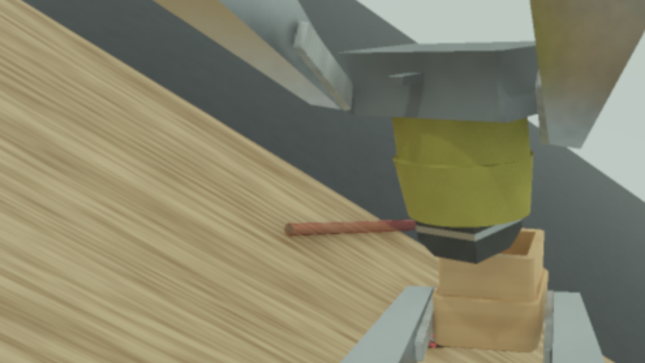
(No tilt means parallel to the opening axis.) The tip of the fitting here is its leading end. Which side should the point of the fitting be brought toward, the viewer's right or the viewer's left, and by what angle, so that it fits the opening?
The viewer's left, 6°
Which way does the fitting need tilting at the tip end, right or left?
Left
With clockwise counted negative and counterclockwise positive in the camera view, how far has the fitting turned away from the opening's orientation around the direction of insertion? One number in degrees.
-29°
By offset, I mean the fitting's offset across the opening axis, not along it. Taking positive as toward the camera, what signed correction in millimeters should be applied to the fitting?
-14.3 mm
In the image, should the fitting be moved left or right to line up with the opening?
Right
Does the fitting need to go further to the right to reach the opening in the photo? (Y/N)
Y
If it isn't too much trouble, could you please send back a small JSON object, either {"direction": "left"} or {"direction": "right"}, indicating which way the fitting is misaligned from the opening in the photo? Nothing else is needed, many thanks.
{"direction": "left"}
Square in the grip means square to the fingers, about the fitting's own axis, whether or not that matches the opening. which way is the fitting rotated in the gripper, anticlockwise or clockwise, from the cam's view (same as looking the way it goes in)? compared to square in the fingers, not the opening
clockwise
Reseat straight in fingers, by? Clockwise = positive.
-28°
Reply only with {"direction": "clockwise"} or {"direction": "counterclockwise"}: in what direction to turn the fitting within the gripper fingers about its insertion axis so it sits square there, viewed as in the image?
{"direction": "counterclockwise"}
